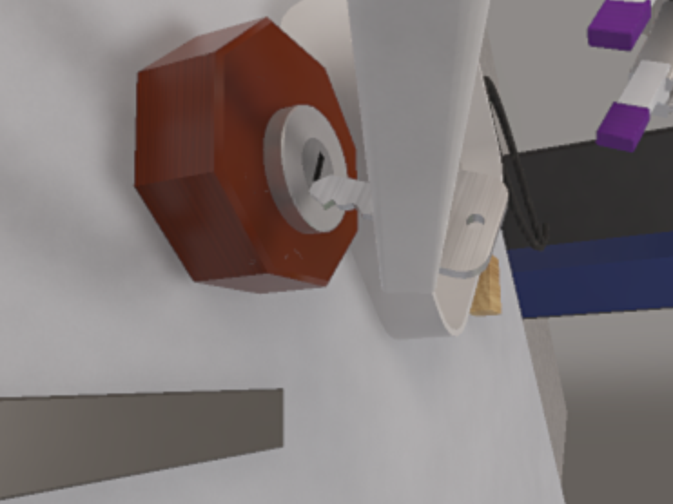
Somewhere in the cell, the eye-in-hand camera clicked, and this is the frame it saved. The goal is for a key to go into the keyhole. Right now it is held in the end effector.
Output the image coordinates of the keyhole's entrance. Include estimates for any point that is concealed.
x=318, y=168
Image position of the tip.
x=312, y=190
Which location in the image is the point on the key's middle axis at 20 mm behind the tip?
x=394, y=207
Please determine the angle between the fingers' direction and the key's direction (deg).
83.8
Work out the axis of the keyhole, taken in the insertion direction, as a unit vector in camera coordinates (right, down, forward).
[-0.93, 0.09, 0.34]
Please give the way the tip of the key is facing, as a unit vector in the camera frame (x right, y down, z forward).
[-0.95, -0.23, 0.23]
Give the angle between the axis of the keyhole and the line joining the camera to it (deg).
61.6
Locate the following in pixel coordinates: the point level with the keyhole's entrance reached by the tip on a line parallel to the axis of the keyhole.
x=306, y=191
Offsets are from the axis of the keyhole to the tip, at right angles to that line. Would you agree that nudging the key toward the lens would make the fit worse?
Yes
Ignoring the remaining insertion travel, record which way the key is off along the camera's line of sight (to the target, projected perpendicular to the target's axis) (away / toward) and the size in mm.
Toward, 7.9 mm
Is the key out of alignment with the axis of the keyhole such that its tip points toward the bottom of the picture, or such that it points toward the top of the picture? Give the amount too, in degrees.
19.7° up
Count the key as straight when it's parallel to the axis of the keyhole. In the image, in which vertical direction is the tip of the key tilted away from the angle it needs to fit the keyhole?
Up
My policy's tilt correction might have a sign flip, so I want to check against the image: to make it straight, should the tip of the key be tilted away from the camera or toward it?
The tip should be tilted away from the camera.
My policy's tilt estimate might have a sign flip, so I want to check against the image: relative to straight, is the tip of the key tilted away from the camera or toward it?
The tip is tilted toward the camera.
